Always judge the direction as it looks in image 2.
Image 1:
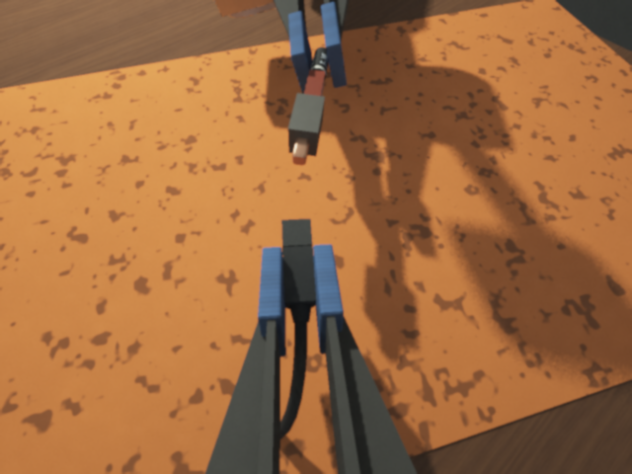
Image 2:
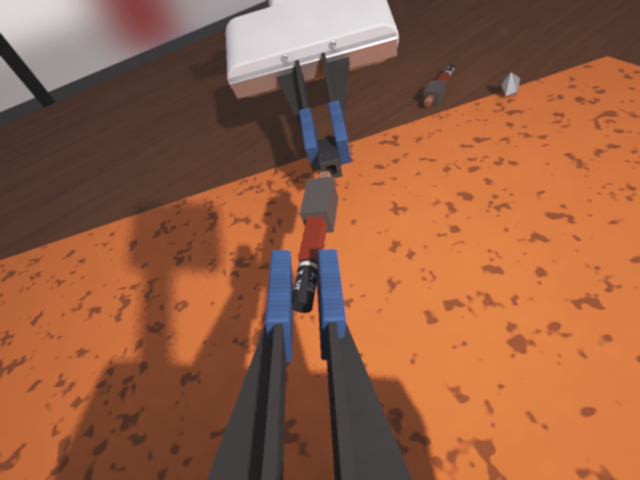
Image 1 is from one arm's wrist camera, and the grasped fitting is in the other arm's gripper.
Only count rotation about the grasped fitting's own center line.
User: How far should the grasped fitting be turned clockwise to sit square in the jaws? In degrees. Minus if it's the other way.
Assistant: 16
